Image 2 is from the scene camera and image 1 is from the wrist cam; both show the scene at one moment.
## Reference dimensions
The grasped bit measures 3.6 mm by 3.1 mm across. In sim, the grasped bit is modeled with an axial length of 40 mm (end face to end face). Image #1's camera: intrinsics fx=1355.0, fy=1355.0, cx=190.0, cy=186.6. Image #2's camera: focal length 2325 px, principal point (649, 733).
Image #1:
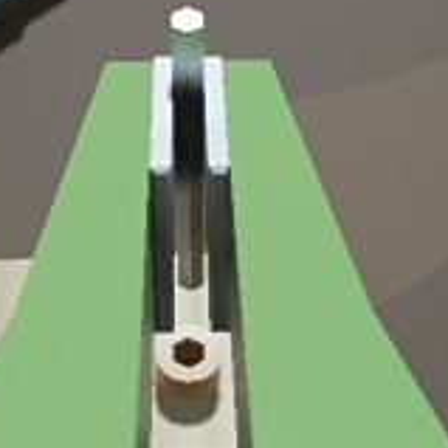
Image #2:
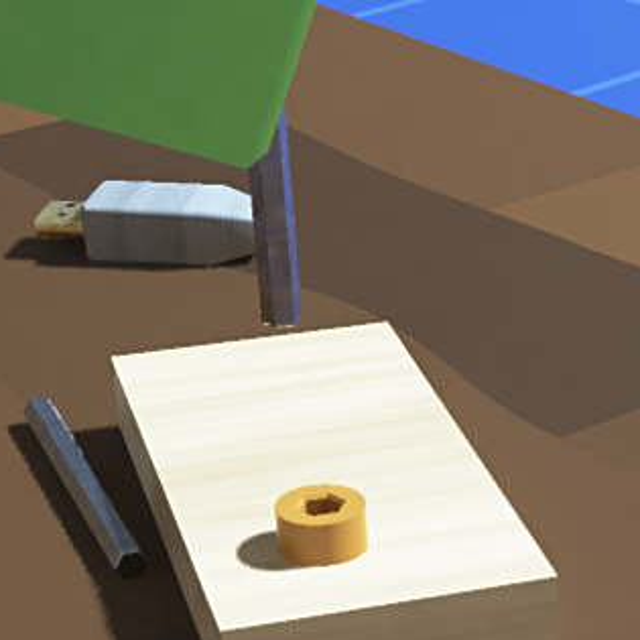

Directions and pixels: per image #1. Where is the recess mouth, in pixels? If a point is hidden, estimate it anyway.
(188, 352)
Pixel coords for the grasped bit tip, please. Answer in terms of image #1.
(191, 280)
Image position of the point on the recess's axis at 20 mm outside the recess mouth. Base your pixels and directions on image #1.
(191, 256)
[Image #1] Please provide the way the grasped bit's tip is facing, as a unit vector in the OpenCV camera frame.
[0.01, 0.65, 0.76]
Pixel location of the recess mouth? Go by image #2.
(320, 504)
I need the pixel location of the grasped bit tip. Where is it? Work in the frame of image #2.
(282, 321)
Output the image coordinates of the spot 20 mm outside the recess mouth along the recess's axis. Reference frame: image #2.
(304, 300)
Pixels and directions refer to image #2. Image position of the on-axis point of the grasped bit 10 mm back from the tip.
(272, 211)
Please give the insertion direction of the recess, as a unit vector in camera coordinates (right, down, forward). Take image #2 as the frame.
[-0.01, 0.84, 0.54]
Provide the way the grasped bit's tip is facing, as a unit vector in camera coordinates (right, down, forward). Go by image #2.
[0.00, 0.86, 0.52]
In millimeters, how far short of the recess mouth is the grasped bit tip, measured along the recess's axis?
18 mm
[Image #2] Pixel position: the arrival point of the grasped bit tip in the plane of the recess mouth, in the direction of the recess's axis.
(297, 507)
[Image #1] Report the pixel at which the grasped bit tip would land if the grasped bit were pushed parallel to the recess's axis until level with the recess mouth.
(189, 366)
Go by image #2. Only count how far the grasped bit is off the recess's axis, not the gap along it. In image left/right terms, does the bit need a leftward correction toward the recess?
No
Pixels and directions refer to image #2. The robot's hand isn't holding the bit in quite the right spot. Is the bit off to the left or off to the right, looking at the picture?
It's off to the left.
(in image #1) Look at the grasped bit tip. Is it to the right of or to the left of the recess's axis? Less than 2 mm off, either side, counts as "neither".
neither
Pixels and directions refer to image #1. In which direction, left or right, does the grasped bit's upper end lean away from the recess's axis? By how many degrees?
Left, 1°
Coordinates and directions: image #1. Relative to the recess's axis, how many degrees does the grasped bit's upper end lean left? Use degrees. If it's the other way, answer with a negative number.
1
